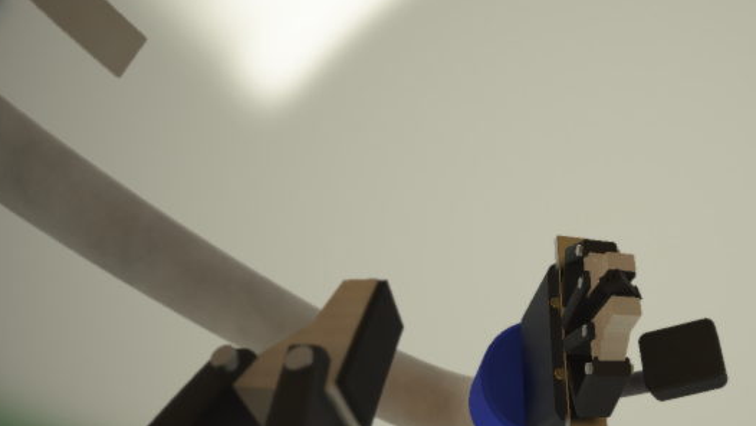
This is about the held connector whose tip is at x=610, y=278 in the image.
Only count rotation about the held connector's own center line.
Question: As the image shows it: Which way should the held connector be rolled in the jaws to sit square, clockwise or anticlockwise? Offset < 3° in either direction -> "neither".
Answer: clockwise
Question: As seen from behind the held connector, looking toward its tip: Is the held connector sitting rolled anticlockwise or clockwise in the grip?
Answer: clockwise
